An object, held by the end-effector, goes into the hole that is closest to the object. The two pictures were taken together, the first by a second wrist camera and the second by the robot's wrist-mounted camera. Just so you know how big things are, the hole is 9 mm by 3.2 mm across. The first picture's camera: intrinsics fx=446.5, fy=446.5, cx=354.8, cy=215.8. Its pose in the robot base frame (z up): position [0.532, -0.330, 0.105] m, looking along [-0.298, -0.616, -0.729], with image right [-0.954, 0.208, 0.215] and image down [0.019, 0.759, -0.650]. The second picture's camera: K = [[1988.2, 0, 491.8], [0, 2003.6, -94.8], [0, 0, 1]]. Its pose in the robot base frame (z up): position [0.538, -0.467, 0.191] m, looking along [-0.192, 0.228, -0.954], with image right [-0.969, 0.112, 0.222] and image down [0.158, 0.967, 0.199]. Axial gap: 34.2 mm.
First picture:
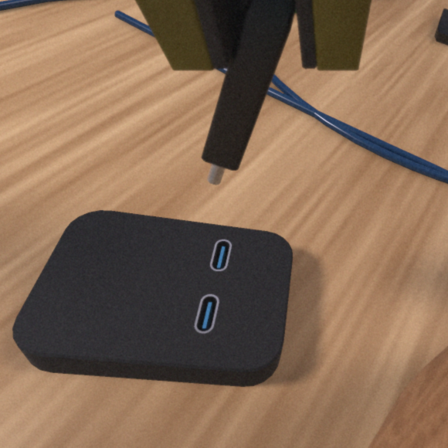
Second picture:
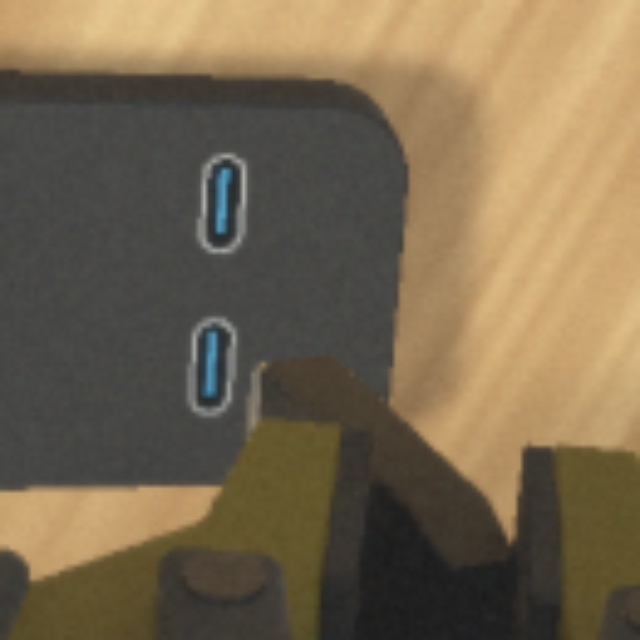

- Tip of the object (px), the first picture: [216, 170]
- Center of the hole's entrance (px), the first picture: [221, 255]
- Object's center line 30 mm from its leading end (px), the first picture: [264, 26]
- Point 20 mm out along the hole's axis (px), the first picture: [220, 201]
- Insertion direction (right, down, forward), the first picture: [-0.21, 0.65, 0.73]
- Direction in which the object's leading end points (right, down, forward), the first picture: [-0.43, 0.65, 0.63]
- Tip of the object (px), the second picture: [262, 411]
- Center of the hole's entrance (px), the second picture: [223, 204]
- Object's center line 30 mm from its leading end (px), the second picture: [415, 577]
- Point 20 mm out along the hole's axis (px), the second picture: [244, 283]
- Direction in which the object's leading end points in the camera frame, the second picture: [-0.44, -0.14, 0.88]
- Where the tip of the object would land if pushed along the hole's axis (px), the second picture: [222, 254]
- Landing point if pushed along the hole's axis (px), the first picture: [218, 271]
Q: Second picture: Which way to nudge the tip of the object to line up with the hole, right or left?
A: Right
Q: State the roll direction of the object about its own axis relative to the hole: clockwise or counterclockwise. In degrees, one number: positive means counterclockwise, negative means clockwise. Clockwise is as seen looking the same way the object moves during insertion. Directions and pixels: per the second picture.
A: 0.0
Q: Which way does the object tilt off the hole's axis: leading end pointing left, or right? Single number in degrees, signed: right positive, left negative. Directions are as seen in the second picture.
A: -13.7
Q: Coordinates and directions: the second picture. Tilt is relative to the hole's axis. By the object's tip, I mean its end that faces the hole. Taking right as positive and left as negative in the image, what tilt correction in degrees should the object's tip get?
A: 13.7°
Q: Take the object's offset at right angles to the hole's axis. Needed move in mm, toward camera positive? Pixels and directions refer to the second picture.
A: 4.9 mm
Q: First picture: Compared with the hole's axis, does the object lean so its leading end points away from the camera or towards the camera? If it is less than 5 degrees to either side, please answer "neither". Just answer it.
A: neither
